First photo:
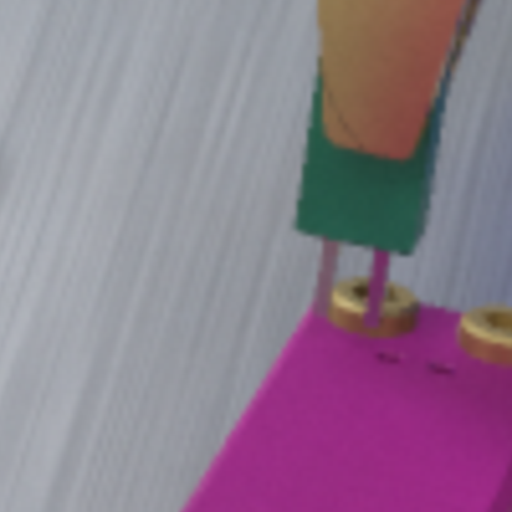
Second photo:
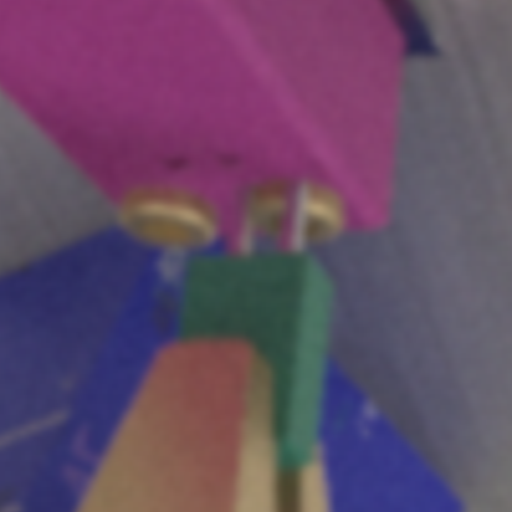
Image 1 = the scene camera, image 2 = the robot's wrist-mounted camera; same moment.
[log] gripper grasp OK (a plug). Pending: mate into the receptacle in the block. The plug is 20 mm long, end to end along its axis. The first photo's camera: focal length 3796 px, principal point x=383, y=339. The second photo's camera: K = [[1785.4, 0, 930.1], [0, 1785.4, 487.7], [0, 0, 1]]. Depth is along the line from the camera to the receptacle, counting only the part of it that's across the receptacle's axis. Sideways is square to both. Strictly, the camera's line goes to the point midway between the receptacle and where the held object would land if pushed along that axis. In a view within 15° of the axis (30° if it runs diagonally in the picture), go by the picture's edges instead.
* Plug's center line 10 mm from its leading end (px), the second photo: x=255, y=319
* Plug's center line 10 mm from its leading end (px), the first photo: x=367, y=180
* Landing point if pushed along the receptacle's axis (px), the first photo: x=342, y=346

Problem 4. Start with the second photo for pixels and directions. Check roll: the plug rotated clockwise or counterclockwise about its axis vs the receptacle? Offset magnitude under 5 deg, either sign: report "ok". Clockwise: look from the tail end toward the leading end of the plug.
ok

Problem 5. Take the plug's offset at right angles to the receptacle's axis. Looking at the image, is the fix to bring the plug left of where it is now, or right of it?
The fix is to bring it left.

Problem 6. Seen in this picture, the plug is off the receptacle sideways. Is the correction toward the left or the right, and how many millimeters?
Toward the left, 5 mm
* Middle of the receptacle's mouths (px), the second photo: x=202, y=163
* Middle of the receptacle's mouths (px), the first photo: x=415, y=362

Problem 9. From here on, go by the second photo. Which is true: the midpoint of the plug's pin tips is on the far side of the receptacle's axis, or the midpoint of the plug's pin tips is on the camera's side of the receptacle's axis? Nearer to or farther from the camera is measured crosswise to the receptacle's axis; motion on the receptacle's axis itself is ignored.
Camera's side

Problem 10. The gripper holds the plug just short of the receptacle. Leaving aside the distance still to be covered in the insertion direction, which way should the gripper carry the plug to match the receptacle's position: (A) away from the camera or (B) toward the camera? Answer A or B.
A
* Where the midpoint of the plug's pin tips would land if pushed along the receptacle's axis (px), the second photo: x=274, y=159
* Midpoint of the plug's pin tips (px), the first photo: x=346, y=318
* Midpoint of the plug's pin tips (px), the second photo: x=271, y=186
